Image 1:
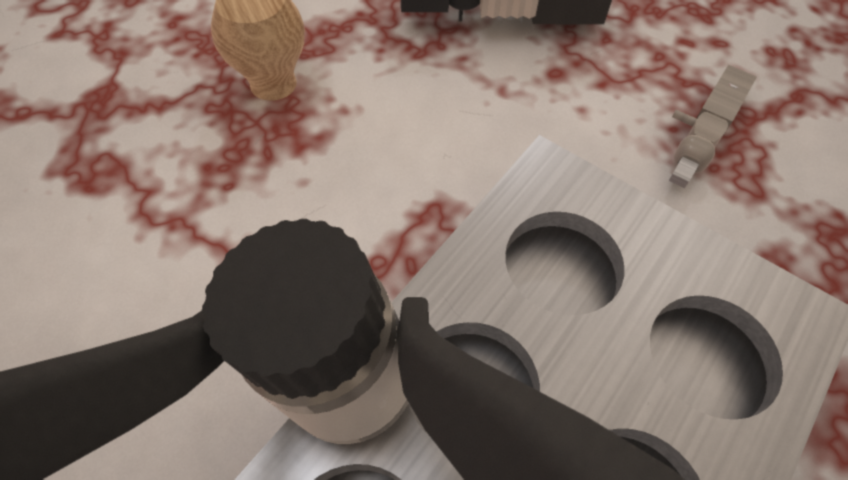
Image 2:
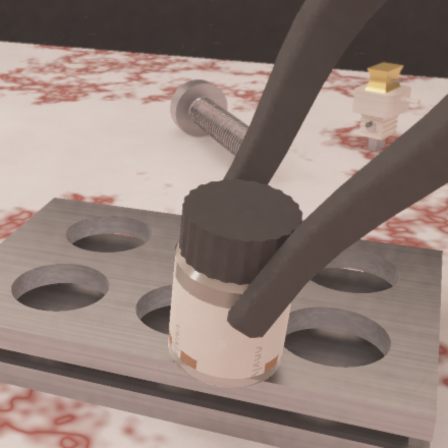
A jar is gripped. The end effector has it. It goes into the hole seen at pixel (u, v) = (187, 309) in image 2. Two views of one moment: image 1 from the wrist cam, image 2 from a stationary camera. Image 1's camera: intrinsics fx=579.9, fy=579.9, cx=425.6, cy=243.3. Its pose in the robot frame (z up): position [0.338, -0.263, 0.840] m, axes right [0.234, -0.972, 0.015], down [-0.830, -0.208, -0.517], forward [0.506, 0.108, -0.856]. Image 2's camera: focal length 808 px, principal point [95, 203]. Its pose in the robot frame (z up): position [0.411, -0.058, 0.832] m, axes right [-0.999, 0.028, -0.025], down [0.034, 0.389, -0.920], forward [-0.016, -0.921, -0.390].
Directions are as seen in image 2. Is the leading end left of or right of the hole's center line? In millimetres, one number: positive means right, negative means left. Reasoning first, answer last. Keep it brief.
Leading end at [223, 353], hole at [187, 309]
Gap along the axis ≈ 2.1 mm
Pushed straight in, it lands at [223, 359]
Its miss has a component of 37.1 px right
Scale that way ≈ 3.58 px/mm
Offset = 37.1 / 3.58 = 10.4 mm
Answer: 10.4
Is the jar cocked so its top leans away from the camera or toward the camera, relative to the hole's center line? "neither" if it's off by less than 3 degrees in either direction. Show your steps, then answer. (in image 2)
Leading end at [223, 353]
30 mm back along its center line: [235, 260]
If it were straight, that would be at [228, 252]
The difference has a component of 7.3 px toward the camera
At about 1.8 px/mm, that's 7.3 / 1.8 = 4.1 mm
Its top leans asin(4.1 / 30) = 8° that way, so its leading end points away from the camera
Answer: toward
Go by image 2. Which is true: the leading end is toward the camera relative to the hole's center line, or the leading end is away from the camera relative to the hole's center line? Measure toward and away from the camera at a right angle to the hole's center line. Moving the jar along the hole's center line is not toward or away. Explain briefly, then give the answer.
Image 2: leading end at [223, 353], hole at [187, 309]
Image 1: leading end at [352, 378], hole at [473, 384]
Let g be the gap along the axis, d the offset away from image 2's camera, and s the offset to the right in image 2
s ≈ 10.4 mm
In image 2 it looks -11.3 mm out along the axis: 0.86 g + 0.51 d - 0.01 s = -11.3
In image 1 it looks -26.5 mm across the axis (right is positive): 0.99 d - 0.1 s = -26.5
Solving: g = 2.2 mm, d = -25.7 mm
Answer: toward
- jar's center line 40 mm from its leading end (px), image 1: [296, 304]
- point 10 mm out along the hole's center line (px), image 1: [476, 370]
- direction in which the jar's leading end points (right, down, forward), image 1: [0.13, 0.51, 0.85]
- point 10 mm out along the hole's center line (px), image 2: [188, 279]
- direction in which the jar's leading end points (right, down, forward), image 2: [-0.02, 0.86, 0.52]
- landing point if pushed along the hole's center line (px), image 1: [353, 381]
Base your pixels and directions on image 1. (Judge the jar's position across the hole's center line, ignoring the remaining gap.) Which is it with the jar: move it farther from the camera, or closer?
Move it closer to the camera, 1.1 mm.
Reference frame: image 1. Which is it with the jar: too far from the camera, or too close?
Too far from the camera, 1.1 mm.
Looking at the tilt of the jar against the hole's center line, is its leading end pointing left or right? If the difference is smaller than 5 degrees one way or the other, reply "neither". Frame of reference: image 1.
right
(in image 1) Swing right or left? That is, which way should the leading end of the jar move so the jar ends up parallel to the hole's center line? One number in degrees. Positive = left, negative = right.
9
